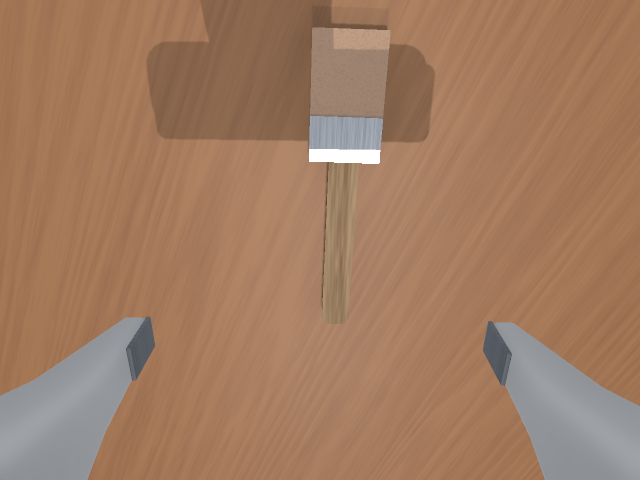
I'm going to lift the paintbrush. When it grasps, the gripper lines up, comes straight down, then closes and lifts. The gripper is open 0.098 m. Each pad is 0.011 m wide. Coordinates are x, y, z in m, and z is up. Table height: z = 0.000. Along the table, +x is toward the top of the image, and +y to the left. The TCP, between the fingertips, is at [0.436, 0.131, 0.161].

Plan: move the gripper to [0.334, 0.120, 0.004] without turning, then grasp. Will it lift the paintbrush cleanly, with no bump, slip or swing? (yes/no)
no

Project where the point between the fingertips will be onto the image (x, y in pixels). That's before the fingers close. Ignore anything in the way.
[336, 322]

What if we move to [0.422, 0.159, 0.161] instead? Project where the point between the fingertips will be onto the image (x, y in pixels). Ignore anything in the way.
[228, 372]

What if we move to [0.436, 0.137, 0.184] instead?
[292, 387]
